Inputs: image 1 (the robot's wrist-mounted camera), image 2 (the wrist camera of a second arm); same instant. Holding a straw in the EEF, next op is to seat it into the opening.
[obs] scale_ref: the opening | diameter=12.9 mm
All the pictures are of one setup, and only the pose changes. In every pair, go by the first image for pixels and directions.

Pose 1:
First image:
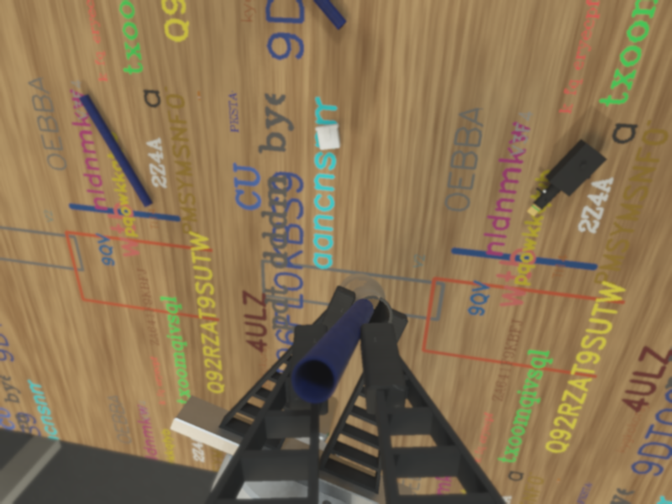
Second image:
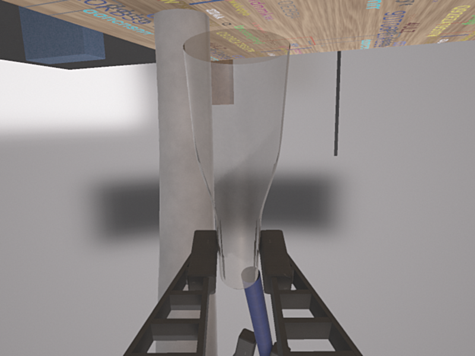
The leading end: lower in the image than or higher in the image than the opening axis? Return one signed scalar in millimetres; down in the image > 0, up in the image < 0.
-3

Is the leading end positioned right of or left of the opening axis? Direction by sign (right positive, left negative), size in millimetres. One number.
-4

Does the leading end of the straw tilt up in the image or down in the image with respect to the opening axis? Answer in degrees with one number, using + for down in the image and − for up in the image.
0

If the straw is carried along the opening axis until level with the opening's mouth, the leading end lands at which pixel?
[362, 308]

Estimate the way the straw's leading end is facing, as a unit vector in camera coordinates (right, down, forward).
[0.14, 0.00, 0.99]

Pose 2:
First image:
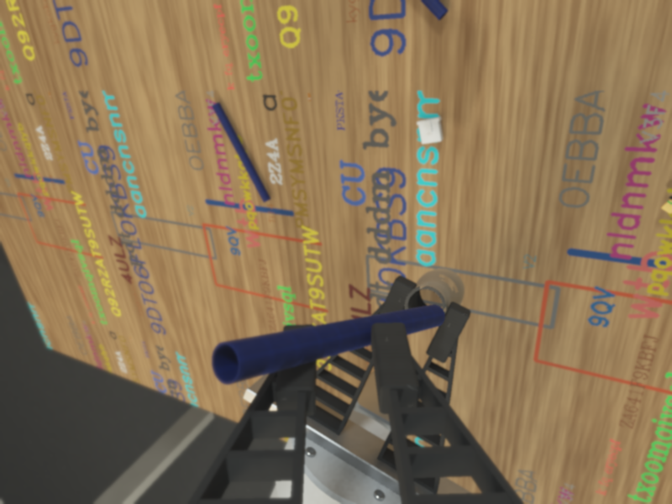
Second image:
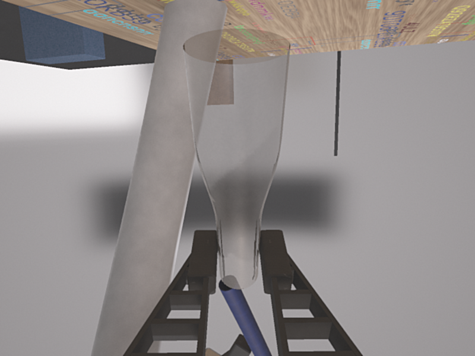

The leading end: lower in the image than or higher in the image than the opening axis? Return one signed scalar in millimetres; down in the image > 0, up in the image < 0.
3

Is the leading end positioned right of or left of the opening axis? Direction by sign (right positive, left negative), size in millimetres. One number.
4

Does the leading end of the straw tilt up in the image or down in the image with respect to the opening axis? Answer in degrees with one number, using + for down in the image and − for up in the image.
1

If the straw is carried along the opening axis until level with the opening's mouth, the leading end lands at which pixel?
[435, 313]

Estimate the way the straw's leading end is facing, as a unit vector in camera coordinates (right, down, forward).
[0.58, 0.02, 0.82]

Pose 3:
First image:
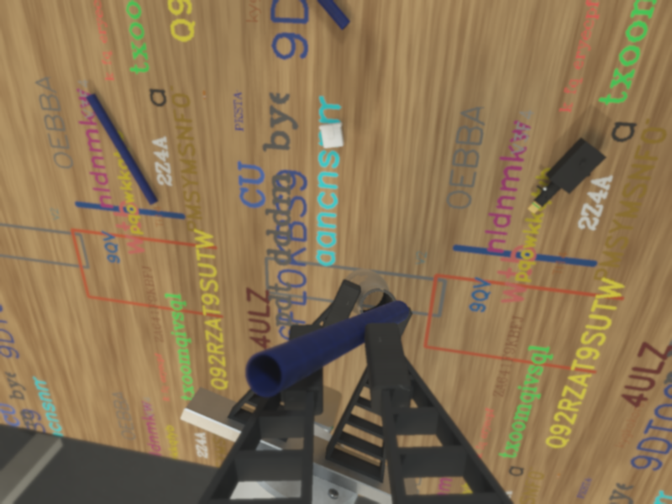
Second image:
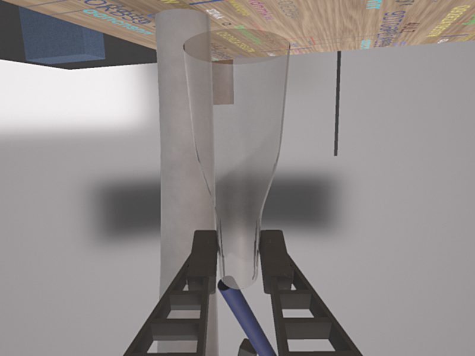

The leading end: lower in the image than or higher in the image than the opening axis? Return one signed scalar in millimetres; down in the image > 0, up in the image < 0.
0

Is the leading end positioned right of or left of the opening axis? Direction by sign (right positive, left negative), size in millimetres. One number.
6

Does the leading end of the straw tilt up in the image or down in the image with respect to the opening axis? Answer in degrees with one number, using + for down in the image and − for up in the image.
0

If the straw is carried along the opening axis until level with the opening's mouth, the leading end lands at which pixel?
[394, 307]

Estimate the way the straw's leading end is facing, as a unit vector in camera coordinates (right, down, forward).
[0.37, 0.00, 0.93]

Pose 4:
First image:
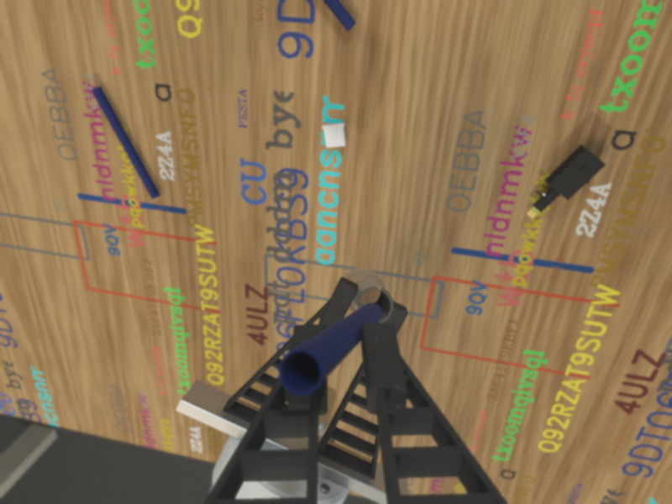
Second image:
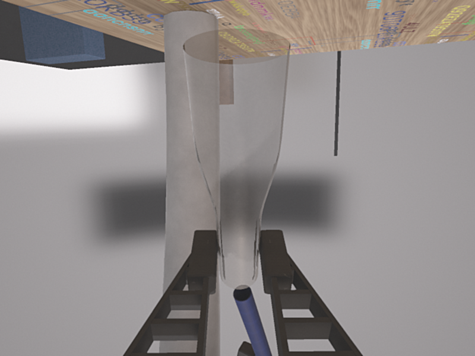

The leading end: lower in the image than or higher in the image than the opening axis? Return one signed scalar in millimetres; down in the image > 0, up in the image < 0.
2

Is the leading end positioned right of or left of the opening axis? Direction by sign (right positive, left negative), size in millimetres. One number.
-2

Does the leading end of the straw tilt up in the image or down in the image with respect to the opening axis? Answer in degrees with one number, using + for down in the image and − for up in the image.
1

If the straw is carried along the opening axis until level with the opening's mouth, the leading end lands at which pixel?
[369, 309]

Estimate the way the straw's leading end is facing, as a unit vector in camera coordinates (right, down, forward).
[0.20, 0.02, 0.98]

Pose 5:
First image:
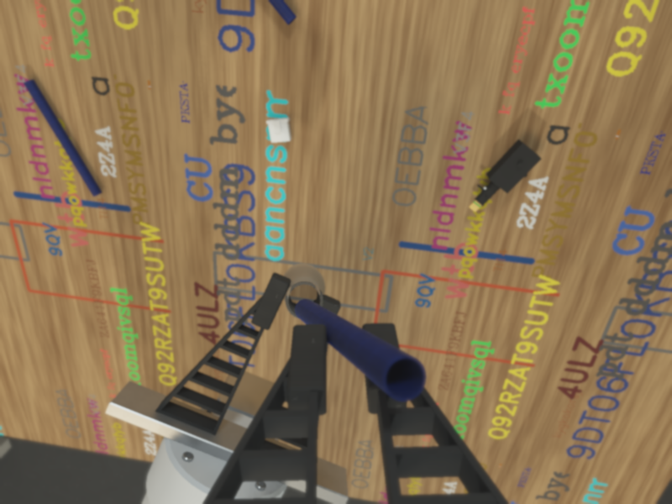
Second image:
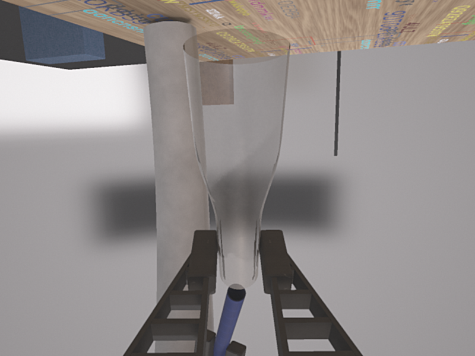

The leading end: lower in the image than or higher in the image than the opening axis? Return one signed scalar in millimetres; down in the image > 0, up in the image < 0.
2

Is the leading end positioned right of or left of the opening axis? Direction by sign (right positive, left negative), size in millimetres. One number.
0

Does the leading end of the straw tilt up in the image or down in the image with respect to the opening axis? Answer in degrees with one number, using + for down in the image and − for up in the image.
0

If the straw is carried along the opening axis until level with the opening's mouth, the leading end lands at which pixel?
[304, 305]

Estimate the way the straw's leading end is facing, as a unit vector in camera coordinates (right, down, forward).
[-0.24, 0.00, 0.97]

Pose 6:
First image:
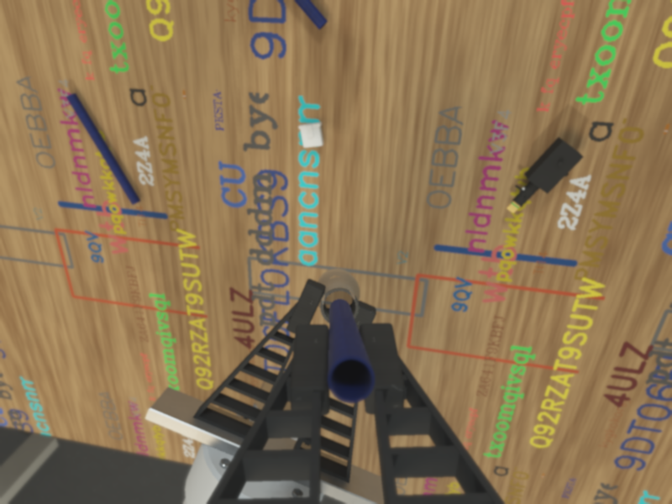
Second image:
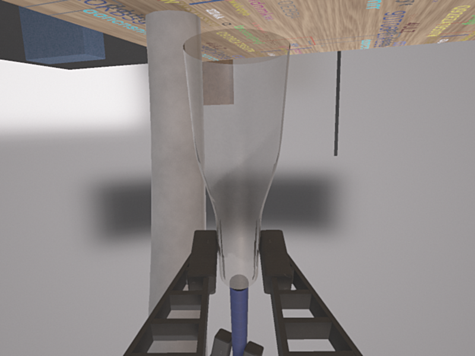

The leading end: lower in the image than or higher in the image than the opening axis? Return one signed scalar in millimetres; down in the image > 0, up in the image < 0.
0

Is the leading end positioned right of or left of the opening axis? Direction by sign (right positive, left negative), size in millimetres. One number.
0

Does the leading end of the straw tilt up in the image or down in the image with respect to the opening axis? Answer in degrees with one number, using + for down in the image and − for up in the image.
0

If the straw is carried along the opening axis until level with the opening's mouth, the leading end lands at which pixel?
[339, 307]

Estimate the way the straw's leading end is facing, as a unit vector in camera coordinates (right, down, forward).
[-0.01, 0.00, 1.00]
